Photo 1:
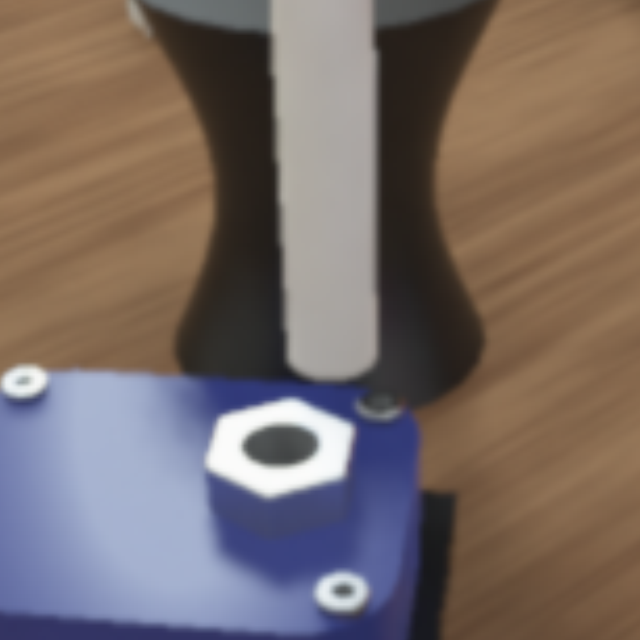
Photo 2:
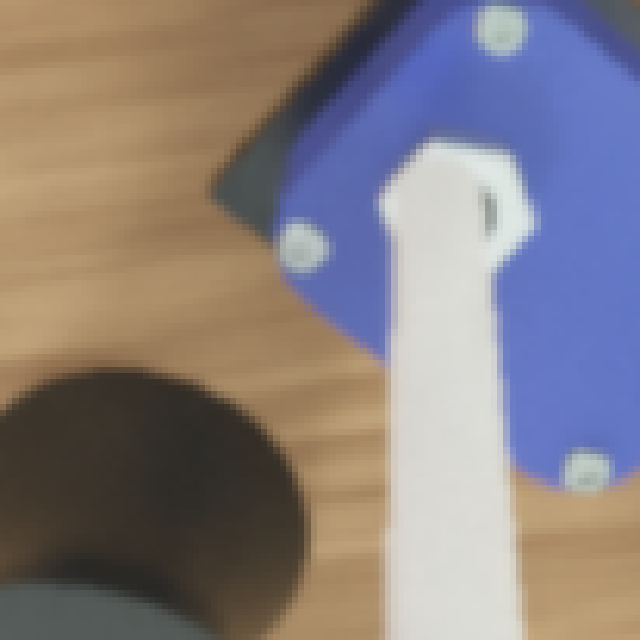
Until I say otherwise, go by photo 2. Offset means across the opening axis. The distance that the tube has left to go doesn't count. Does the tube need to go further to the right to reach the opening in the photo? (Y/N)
Y
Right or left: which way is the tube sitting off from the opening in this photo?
left
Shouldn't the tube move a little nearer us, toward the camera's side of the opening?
No
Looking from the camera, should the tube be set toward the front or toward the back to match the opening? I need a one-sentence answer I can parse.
It should be set toward the back.
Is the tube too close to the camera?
Yes.
